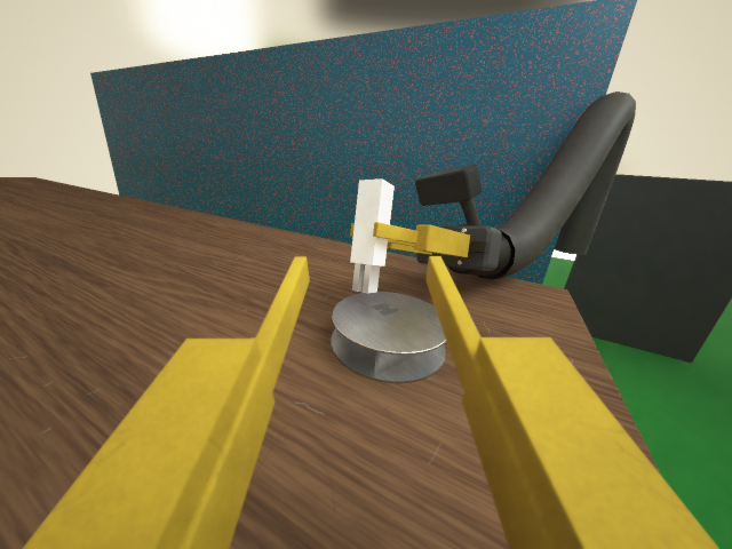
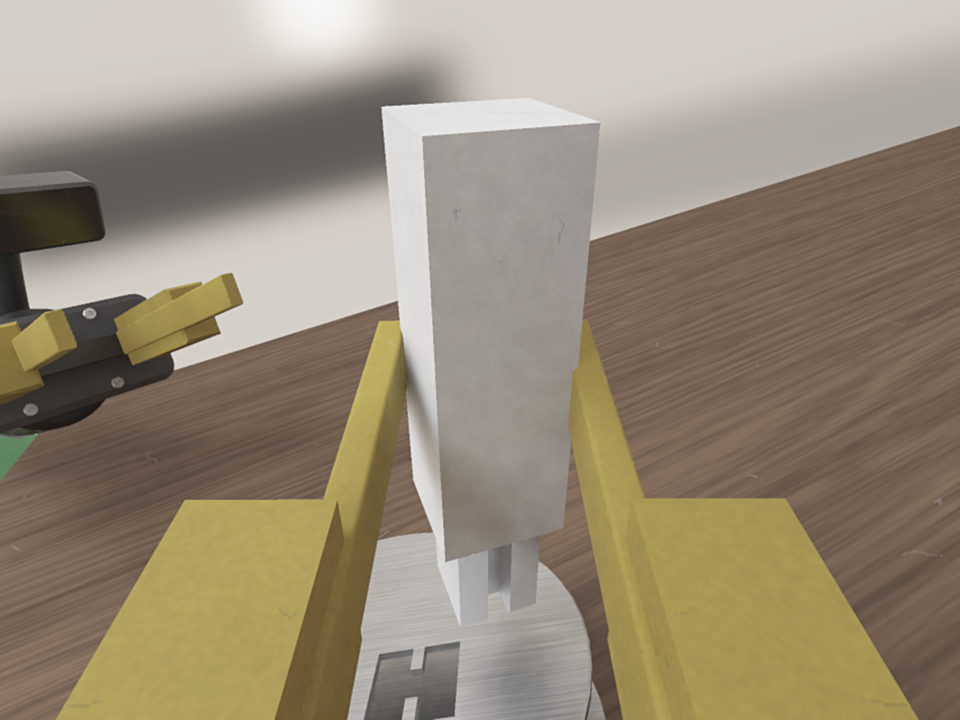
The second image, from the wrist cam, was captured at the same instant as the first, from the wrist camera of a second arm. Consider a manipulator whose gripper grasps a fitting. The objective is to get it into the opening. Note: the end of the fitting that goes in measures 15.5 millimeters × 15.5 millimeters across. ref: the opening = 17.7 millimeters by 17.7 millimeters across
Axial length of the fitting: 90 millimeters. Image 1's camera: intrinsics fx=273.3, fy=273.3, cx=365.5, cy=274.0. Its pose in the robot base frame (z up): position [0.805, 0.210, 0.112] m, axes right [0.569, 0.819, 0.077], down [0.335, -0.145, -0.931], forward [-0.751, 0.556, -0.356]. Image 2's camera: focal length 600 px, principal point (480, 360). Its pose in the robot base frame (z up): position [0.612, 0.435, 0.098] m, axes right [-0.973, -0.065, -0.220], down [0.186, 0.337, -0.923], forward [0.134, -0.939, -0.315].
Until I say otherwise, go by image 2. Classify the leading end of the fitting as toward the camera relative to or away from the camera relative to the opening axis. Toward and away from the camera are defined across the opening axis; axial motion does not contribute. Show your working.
Image 2: bottom at (485, 586), opening at (413, 682)
Image 1: bottom at (364, 291), opening at (385, 308)
Let g be the gap along the axis, d the offset away from image 2's camera, and s the offset to the right in image 2
s ≈ 18.9 mm
In image 2 it looks 10.5 mm out along the axis: 0.72 g + 0.69 d - 0.07 s = 10.5
In image 1 it looks 12.1 mm out along the axis: 0.89 g - 0.4 d + 0.23 s = 12.1
Solving: g = 11.2 mm, d = 5.5 mm
Final answer: Away
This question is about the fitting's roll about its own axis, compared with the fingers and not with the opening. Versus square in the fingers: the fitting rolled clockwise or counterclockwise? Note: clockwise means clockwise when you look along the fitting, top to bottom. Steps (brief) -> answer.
Across its bottom, its midline runs from (450, 596) to (518, 575)
Square in the fingers, that would run from (448, 586) to (521, 586)
So it's rolled about 20° counterclockwise
Final answer: Counterclockwise
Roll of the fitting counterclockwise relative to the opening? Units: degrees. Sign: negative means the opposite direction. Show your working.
Across its bottom, its midline runs from (450, 596) to (518, 575)
Matched to the opening, that would run from (448, 586) to (521, 586)
So it's rolled about 20° counterclockwise
Final answer: 20
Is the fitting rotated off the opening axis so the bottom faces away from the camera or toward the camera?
Away
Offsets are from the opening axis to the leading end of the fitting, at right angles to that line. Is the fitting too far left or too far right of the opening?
right
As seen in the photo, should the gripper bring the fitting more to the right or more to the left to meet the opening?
It should bring it more to the left.
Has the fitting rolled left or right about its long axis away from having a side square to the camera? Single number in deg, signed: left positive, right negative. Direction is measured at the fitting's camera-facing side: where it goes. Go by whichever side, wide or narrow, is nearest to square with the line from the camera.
-20
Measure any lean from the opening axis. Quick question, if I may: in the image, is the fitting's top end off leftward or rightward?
It is off 8° rightward.
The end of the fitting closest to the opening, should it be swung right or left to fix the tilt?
It should be swung right.
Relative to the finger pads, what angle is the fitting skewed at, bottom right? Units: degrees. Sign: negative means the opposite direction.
0
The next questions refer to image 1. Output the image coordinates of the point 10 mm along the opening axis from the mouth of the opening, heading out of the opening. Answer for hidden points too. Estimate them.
(386, 297)
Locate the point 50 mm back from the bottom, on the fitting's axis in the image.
(371, 232)
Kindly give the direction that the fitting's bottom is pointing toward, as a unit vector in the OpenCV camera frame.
[-0.11, 0.99, 0.06]
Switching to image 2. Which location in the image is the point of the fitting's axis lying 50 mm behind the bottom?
(484, 380)
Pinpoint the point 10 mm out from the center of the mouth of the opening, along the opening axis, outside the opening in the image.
(400, 643)
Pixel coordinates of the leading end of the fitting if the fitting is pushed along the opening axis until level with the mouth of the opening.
(496, 629)
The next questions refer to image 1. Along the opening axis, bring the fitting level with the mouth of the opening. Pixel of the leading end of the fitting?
(363, 303)
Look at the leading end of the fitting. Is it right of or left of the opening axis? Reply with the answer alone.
Left
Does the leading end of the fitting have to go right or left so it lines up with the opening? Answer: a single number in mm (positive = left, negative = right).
-18.8
